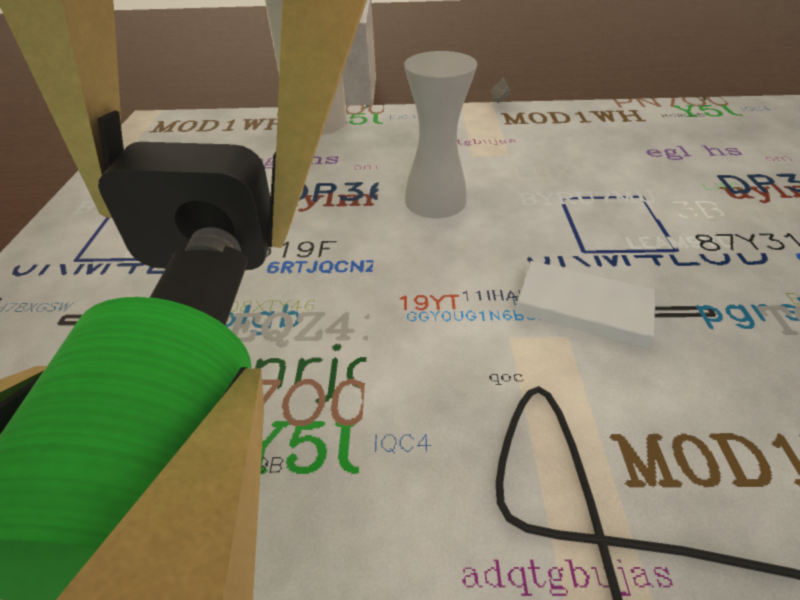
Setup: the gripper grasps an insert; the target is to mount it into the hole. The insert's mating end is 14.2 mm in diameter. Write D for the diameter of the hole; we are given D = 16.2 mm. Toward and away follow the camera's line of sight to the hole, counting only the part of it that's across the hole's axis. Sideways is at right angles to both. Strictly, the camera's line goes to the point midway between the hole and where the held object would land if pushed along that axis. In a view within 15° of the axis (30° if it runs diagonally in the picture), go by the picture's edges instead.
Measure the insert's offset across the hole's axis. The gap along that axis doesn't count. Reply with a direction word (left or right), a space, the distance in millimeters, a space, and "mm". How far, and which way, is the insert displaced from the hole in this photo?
right 5 mm
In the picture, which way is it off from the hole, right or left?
right
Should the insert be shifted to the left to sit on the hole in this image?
Yes
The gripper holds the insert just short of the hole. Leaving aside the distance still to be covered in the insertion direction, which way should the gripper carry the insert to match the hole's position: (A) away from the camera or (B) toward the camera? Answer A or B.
B
